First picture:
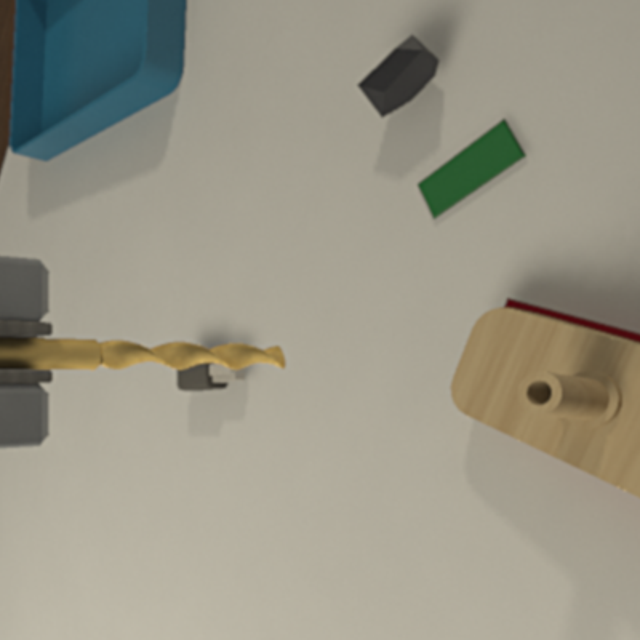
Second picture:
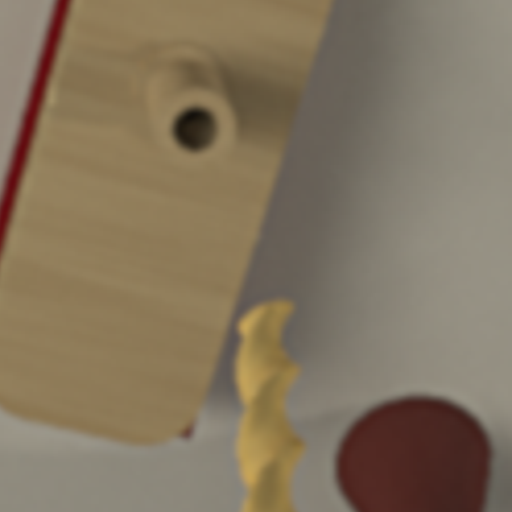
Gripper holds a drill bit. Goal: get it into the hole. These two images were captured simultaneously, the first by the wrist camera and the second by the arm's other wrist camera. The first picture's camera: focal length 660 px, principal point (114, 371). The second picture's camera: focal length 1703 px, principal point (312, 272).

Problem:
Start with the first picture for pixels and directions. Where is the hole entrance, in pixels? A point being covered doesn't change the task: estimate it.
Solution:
(539, 392)

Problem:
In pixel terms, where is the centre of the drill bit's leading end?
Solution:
(280, 357)

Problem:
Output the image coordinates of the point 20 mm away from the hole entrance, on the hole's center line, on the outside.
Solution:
(487, 385)

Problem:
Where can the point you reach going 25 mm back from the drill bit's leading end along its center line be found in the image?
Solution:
(179, 355)

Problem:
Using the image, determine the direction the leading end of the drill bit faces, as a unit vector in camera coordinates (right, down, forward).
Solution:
[0.88, 0.00, 0.48]

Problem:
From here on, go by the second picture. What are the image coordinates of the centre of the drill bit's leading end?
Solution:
(266, 316)

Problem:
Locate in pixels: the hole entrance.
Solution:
(195, 129)

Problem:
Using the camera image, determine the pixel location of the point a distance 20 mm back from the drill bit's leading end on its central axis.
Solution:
(271, 418)

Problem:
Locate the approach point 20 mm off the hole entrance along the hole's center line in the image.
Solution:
(207, 167)

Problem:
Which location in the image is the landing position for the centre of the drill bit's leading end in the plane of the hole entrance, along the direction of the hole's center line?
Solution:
(197, 111)

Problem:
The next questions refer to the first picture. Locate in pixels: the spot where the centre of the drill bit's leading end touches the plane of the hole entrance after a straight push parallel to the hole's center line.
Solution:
(529, 391)

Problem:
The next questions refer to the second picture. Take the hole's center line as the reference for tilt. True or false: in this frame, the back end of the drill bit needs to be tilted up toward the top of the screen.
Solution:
True

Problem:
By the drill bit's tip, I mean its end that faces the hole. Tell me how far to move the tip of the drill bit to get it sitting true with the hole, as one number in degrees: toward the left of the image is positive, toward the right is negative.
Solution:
6°

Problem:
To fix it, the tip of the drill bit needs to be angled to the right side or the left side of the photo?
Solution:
It needs to be angled to the left side.

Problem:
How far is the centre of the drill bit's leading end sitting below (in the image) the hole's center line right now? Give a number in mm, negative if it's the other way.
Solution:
-2.4
